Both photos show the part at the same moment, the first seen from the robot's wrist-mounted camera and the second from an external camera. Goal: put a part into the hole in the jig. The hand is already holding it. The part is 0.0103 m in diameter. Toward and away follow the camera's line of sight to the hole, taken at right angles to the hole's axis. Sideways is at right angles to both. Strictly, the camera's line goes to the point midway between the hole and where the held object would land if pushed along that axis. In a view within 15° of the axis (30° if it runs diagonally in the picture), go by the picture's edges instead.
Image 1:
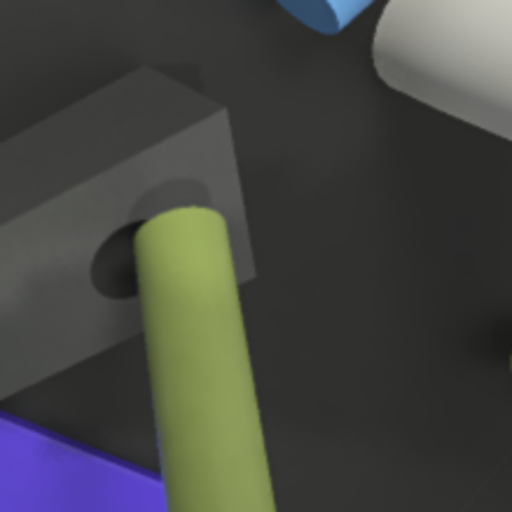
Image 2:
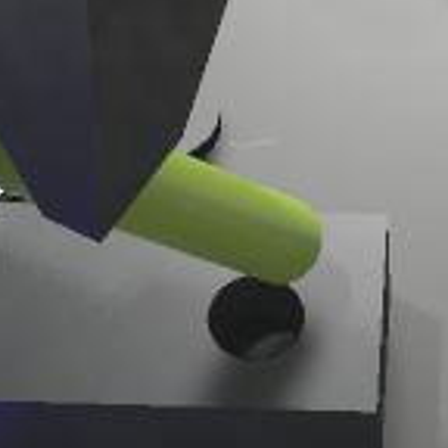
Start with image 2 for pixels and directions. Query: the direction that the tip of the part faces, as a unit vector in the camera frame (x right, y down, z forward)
[0.36, 0.18, 0.92]
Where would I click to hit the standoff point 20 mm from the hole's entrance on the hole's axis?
(245, 236)
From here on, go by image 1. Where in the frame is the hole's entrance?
(132, 260)
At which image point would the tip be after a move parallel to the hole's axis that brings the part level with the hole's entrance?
(147, 211)
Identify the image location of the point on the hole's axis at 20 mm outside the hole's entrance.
(212, 329)
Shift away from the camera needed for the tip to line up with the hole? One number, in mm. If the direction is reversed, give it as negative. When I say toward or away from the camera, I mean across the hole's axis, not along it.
3.9
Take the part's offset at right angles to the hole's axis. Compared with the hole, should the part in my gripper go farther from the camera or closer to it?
It should go farther from the camera.
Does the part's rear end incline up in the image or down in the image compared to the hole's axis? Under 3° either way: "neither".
Down
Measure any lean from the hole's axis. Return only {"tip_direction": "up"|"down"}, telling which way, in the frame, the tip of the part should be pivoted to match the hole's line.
{"tip_direction": "down"}
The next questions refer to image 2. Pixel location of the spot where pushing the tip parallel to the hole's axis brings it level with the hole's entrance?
(286, 273)
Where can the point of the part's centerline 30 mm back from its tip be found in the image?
(157, 193)
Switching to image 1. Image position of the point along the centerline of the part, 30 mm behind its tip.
(209, 443)
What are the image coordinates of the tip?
(179, 235)
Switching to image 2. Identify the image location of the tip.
(283, 241)
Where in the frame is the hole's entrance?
(256, 317)
